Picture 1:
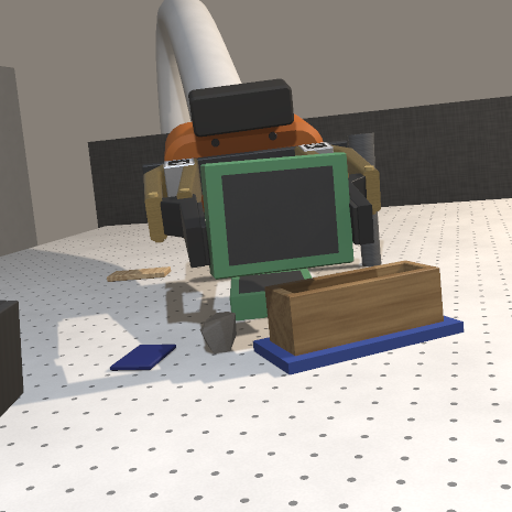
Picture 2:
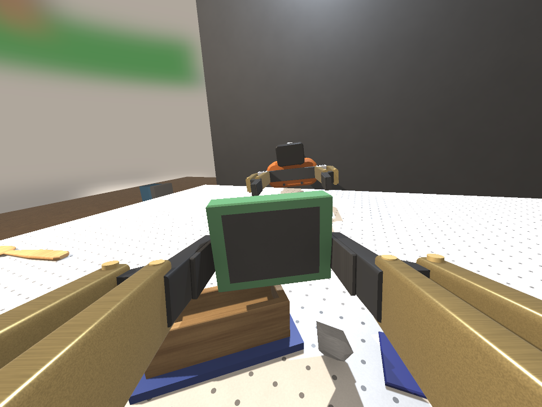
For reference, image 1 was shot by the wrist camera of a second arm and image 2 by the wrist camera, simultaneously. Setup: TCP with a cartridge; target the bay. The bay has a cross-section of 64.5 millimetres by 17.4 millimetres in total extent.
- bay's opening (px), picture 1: (352, 276)
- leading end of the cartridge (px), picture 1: (282, 268)
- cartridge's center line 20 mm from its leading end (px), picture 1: (278, 222)
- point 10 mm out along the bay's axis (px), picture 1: (350, 254)
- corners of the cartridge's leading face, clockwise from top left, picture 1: (212, 275), (342, 258), (351, 262), (216, 279)
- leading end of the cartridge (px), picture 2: (274, 278)
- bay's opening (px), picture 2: (218, 299)
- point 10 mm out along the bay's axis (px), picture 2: (216, 284)
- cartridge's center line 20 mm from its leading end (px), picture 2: (272, 246)
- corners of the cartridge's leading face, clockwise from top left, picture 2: (222, 279), (321, 267), (328, 278), (220, 292)
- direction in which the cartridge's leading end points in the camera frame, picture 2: [0.06, 0.96, 0.28]
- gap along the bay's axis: 8 mm
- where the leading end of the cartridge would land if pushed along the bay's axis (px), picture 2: (275, 291)
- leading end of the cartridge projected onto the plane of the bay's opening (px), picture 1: (284, 287)

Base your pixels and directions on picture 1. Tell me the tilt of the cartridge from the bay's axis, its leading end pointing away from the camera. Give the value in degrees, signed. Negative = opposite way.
0

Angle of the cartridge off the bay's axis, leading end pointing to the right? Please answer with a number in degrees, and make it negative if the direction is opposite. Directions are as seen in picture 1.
-1

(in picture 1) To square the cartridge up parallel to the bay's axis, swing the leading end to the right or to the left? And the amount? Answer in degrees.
1° right

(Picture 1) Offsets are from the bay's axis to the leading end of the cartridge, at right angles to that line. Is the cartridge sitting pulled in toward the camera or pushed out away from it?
Pulled in toward the camera, 11 mm.

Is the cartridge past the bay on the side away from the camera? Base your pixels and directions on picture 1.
No

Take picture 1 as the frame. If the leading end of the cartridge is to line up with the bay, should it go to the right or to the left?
right

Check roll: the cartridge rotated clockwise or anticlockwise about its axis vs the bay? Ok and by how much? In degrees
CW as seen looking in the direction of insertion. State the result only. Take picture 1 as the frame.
10° clockwise

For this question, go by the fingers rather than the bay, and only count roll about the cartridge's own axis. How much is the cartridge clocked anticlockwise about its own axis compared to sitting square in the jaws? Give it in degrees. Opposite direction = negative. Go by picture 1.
6
